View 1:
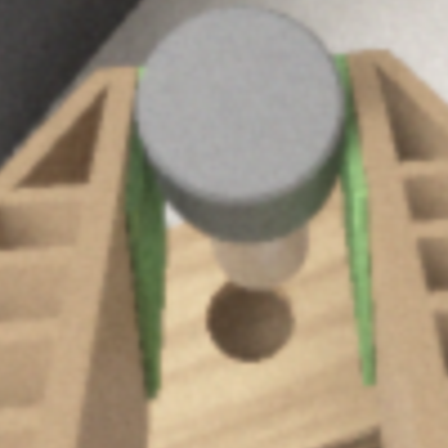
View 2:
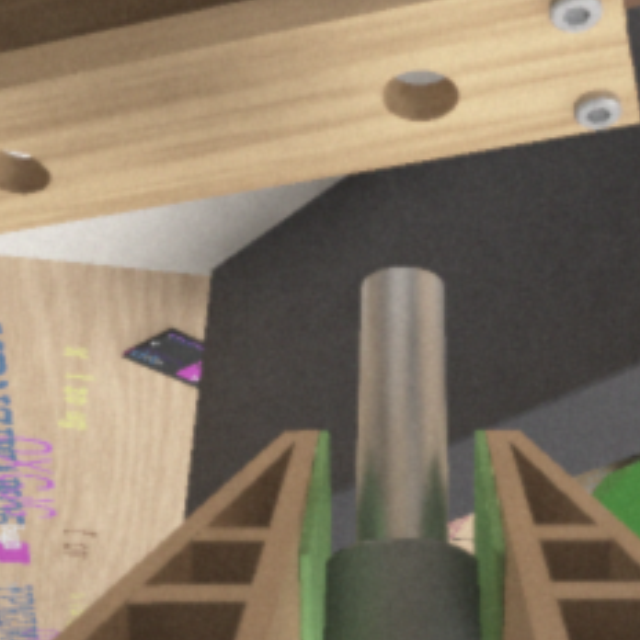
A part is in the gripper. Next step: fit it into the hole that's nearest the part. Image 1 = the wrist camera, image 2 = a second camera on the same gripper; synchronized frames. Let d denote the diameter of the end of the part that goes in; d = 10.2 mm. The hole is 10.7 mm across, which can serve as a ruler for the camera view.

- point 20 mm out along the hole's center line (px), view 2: (421, 216)

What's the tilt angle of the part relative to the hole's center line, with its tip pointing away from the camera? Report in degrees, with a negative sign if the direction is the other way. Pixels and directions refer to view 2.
0

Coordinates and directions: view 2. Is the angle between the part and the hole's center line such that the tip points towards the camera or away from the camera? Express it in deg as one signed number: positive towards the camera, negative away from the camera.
0
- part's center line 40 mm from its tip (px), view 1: (245, 133)
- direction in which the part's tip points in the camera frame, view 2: [-0.01, -0.84, 0.55]
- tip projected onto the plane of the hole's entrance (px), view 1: (268, 296)
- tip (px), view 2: (402, 288)
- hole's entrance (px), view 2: (420, 96)
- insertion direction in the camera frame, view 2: [-0.01, -0.84, 0.55]
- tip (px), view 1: (260, 241)

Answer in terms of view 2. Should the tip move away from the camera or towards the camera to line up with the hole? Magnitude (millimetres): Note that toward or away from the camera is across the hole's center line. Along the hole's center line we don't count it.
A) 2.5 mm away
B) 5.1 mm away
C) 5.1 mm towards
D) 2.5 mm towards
D

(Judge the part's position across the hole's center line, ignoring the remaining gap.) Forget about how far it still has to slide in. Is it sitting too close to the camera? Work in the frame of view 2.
No
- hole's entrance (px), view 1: (250, 318)
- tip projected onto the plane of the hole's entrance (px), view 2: (403, 108)
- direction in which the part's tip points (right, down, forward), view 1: [0.03, 0.31, 0.95]
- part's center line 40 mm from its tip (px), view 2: (402, 615)
